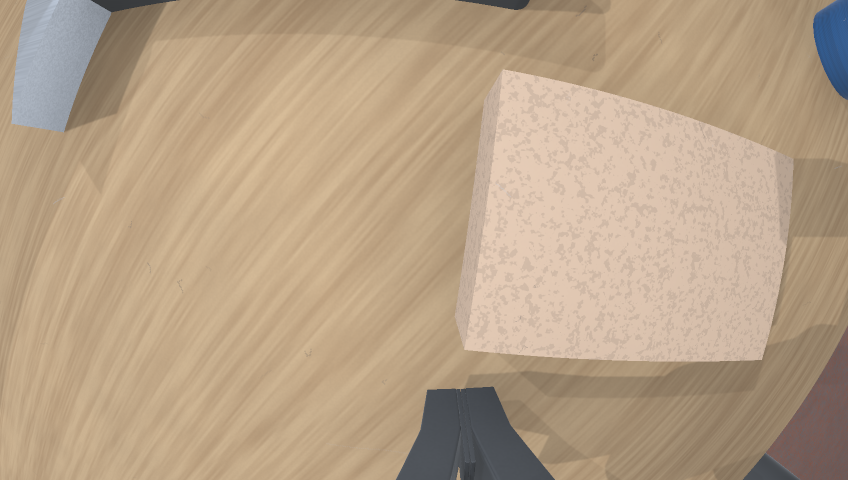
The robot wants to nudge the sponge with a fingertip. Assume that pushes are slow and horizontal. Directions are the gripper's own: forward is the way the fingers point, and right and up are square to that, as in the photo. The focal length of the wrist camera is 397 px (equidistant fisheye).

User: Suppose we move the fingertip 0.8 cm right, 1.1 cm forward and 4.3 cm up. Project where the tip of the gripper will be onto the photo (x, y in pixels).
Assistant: (489, 264)

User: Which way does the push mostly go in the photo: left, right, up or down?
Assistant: up

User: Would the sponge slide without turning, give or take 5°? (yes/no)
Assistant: no

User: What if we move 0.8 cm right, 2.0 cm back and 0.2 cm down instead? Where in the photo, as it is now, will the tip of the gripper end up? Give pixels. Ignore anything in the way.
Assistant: (495, 462)

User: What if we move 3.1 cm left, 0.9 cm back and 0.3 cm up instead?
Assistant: (350, 423)
